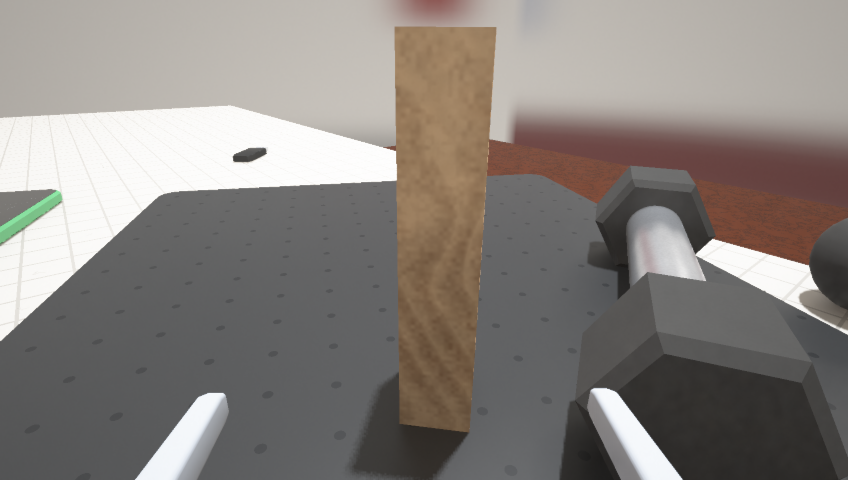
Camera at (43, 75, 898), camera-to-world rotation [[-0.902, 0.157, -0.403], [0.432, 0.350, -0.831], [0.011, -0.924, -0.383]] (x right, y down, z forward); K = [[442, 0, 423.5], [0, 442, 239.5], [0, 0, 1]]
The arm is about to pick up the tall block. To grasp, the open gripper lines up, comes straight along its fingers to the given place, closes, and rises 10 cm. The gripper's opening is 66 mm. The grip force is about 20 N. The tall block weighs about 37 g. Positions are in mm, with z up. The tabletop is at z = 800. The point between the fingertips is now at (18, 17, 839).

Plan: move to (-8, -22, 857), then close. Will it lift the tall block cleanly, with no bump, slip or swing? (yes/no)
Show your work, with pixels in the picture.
Open fingertips: (315, 223) and (564, 223)
Their height above the table: 57 mm
Way in: clear.
The fingers overlap it by 15 mm from their tips.
Width at the pads: 22 mm
Once gripped, the pads press on it head-on.
Weight: about 37 g
Center of mass: (444, 241)
The pads can hold that.
Answer: yes
